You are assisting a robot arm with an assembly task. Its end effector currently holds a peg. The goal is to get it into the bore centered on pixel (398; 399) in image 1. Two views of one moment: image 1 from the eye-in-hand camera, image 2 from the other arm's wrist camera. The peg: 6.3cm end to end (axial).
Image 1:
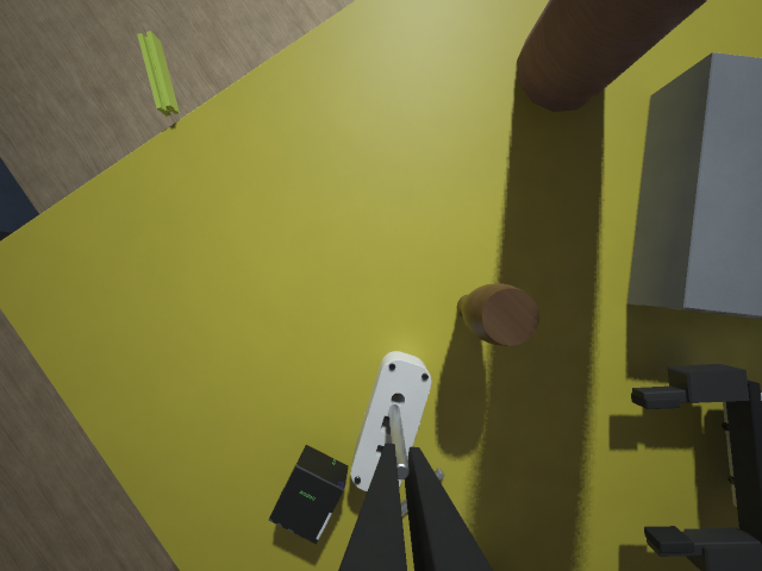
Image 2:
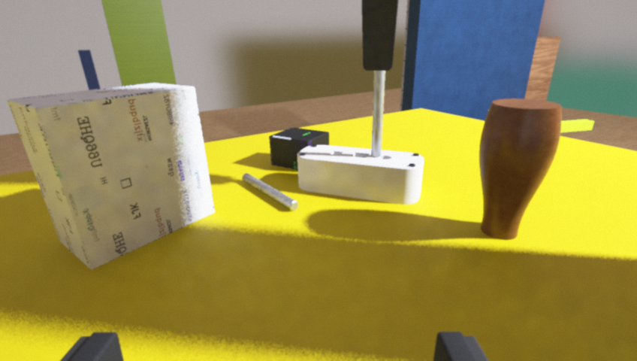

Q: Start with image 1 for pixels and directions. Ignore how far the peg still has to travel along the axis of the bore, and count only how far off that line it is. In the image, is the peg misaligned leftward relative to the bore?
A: Yes
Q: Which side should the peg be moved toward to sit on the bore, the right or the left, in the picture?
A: right
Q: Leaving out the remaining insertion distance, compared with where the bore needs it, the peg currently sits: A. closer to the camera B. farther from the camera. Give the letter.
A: B
